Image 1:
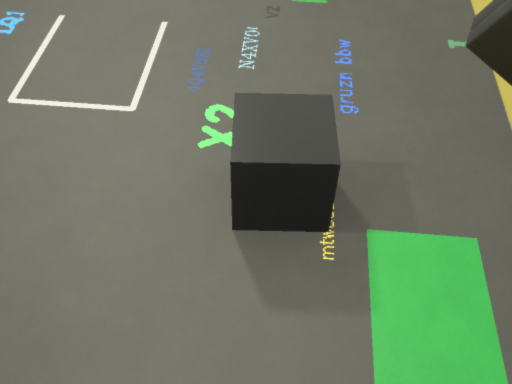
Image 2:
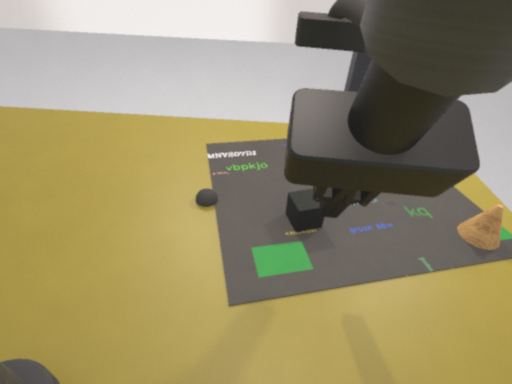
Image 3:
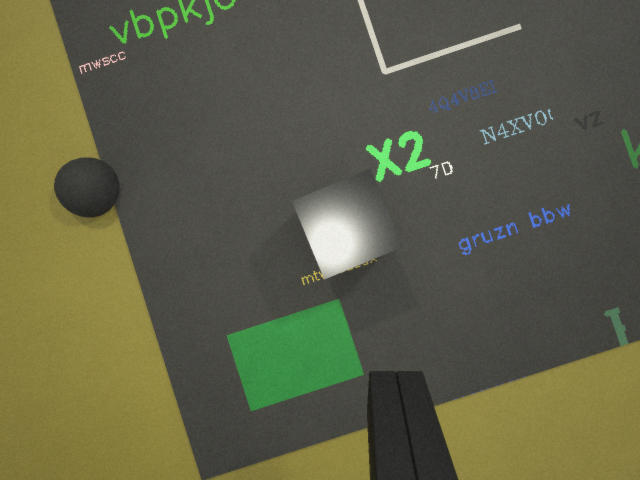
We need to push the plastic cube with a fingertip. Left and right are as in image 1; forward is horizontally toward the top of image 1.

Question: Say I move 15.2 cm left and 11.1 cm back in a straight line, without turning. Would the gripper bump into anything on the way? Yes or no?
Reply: No
